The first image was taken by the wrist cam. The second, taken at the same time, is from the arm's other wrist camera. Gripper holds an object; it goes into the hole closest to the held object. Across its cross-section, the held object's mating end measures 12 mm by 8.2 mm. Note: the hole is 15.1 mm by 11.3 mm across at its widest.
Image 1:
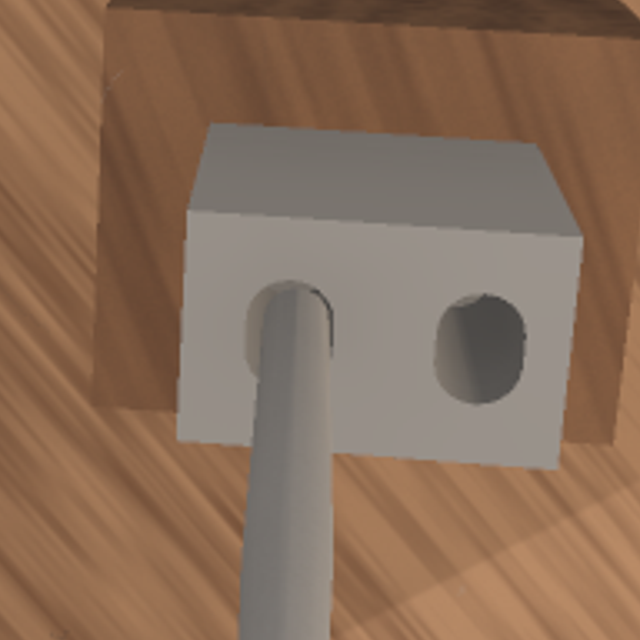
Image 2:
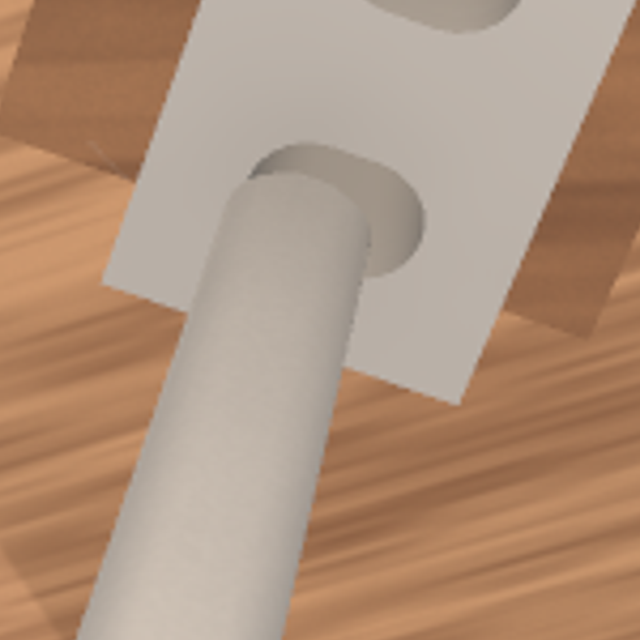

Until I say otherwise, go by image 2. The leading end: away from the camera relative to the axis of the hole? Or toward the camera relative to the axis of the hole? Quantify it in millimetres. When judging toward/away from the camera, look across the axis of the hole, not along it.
Toward, 1.0 mm
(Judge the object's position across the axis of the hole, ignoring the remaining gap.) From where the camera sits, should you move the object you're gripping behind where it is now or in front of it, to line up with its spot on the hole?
Behind
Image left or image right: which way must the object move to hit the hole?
Image right
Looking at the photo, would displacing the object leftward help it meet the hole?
No
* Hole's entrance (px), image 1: (288,335)
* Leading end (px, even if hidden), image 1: (295,321)
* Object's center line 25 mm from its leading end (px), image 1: (292,404)
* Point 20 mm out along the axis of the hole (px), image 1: (285,400)
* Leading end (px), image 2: (304,203)
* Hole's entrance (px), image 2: (334,211)
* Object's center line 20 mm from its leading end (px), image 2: (266,337)
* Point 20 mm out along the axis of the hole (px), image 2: (299,345)
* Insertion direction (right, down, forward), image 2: [0.03, -0.40, 0.92]
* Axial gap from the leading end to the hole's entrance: 1.6 mm
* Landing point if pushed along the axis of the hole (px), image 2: (307,194)
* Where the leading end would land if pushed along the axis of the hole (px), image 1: (296,317)
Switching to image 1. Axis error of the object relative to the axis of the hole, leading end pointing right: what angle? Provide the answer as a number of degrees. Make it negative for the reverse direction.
0
